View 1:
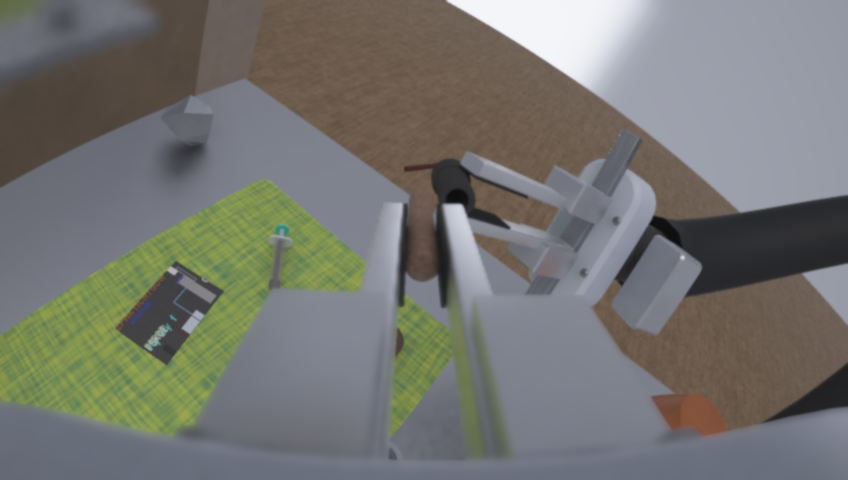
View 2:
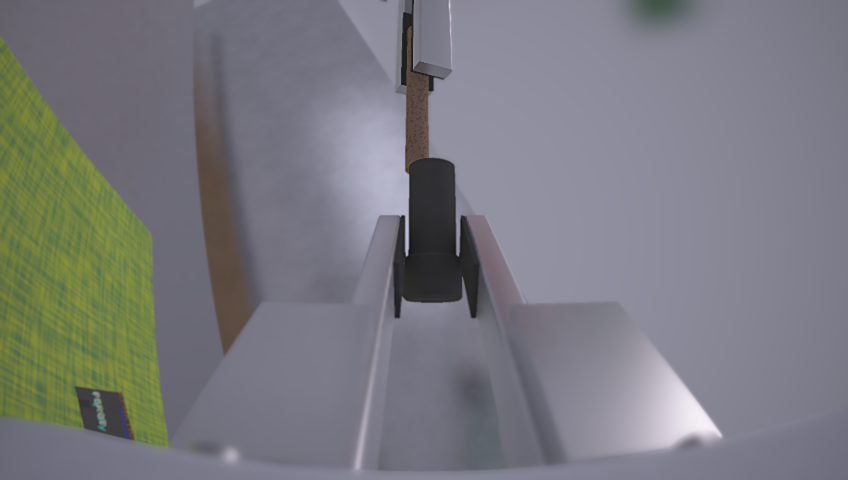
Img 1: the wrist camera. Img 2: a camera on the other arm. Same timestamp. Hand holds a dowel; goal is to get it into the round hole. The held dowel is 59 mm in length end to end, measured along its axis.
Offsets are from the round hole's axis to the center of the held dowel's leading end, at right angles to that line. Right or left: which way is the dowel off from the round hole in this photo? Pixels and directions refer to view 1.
It's off to the left.
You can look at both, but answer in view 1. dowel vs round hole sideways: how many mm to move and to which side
12.8 mm, right
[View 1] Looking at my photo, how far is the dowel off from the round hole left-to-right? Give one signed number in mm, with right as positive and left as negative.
-12.8 mm
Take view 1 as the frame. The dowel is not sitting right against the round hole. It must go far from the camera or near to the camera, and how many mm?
Far from the camera, by 3.8 mm.
